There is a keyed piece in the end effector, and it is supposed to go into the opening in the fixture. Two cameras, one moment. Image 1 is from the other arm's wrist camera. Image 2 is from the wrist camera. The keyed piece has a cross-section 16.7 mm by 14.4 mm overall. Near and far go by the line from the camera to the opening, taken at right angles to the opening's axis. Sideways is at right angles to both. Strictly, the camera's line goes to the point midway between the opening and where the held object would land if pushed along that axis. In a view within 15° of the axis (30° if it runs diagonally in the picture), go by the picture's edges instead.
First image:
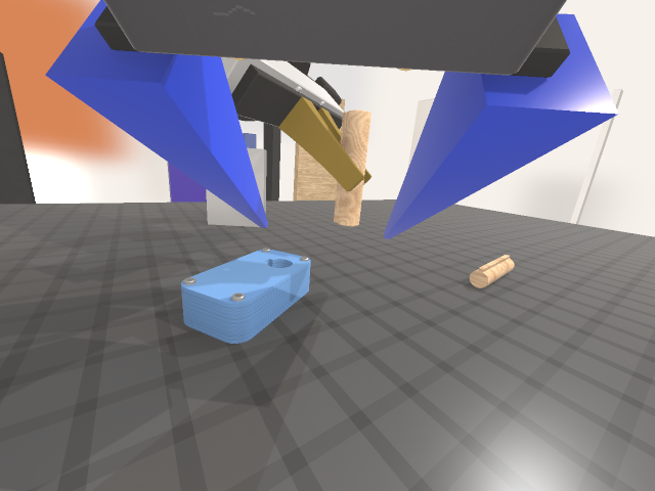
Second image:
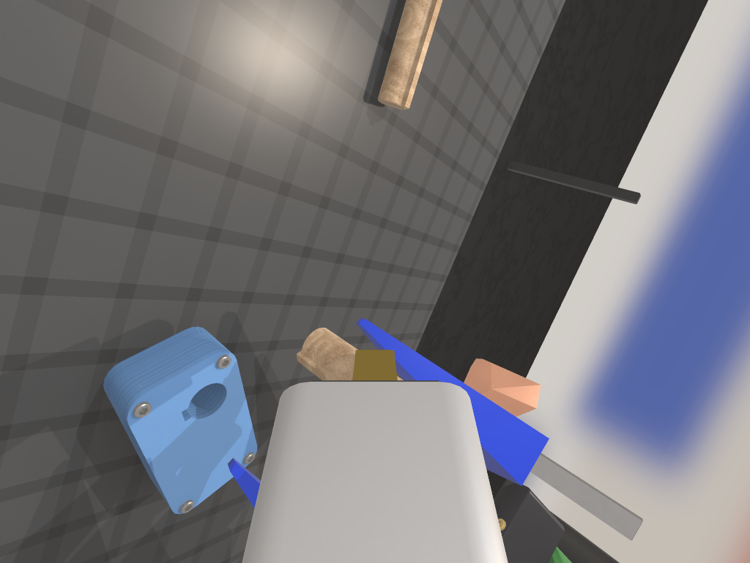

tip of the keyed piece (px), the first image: x=348, y=224
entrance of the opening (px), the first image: x=279, y=263
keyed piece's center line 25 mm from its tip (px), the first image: x=351, y=185
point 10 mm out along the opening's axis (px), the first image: x=280, y=248
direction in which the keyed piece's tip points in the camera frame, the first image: [-0.07, 0.96, 0.27]
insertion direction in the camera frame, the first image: [-0.07, 0.96, 0.27]
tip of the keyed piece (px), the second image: x=315, y=343
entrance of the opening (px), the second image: x=208, y=401
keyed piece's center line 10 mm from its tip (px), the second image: x=333, y=356
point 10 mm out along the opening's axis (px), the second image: x=221, y=415
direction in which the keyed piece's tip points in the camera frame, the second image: [-0.74, -0.39, 0.55]
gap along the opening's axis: 27.5 mm
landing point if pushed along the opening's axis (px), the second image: x=272, y=312
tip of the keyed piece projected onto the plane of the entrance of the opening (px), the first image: x=344, y=263
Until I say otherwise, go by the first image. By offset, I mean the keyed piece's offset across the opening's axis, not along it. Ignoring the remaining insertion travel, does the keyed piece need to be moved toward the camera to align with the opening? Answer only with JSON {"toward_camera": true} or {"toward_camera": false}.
{"toward_camera": true}
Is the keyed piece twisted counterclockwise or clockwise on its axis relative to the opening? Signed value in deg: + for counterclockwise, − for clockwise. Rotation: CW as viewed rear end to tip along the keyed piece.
+1.6
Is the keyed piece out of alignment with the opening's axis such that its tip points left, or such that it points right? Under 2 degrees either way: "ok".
ok
